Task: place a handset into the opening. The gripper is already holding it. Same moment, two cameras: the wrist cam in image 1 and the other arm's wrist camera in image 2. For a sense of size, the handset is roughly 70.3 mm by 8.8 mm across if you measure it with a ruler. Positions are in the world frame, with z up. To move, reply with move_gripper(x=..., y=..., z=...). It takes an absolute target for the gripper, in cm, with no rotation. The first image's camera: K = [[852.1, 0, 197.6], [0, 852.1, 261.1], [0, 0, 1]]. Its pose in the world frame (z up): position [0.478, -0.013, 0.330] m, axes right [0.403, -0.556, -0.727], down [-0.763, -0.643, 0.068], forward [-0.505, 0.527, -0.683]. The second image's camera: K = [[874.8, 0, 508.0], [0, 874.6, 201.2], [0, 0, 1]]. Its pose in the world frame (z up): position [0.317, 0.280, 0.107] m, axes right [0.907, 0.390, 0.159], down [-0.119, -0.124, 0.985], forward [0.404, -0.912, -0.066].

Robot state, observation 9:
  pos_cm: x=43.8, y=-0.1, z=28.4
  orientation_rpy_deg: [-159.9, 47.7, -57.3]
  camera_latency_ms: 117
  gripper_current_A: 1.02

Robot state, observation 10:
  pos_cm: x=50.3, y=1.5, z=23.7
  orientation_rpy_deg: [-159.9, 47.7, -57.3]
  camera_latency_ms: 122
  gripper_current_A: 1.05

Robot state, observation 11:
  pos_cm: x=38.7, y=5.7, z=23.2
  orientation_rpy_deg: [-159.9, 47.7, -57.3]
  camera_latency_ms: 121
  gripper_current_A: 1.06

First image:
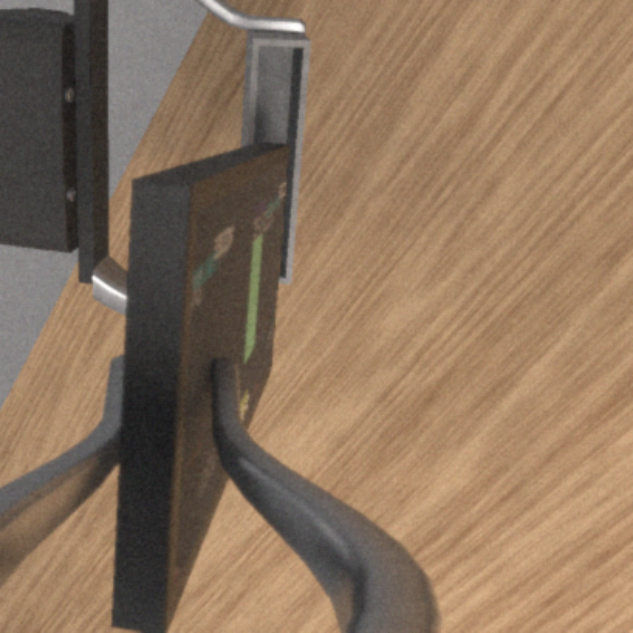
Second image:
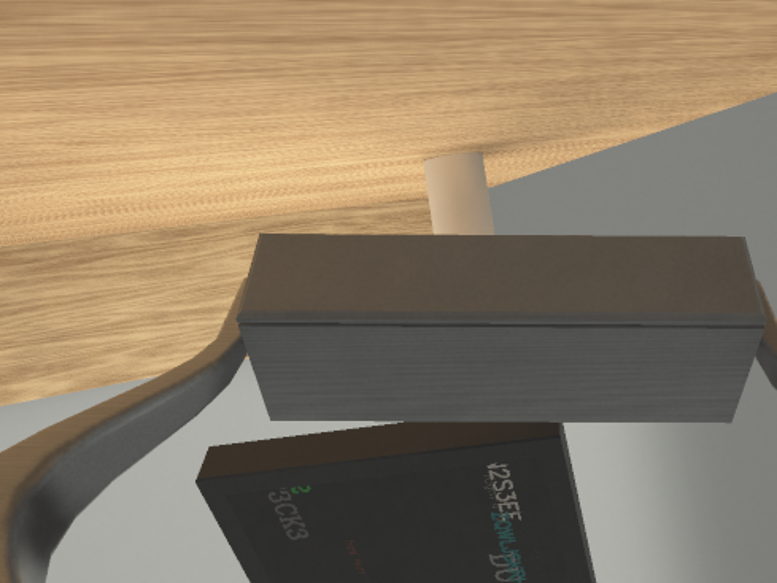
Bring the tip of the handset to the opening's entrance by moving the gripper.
move_gripper(x=40.6, y=7.8, z=22.3)
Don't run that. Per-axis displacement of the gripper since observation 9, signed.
x=-5.1, y=5.8, z=-5.2
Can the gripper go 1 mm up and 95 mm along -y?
move_gripper(x=38.7, y=-3.8, z=23.3)
